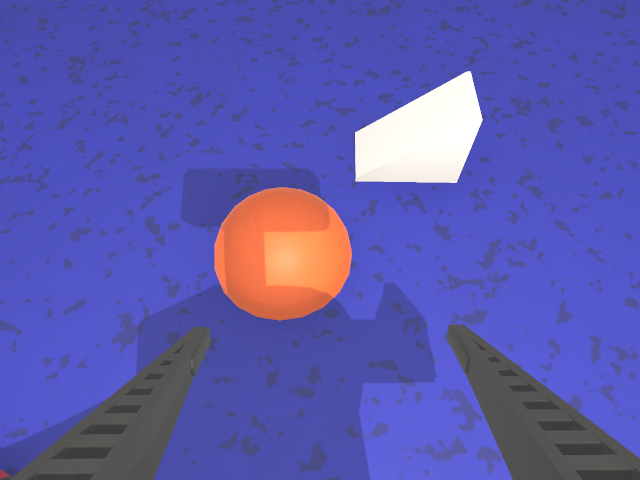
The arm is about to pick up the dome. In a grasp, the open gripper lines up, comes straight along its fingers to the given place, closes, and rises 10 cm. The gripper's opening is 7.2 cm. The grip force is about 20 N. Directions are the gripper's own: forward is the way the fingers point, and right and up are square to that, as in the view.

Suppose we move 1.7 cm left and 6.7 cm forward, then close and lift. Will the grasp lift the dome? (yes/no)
no
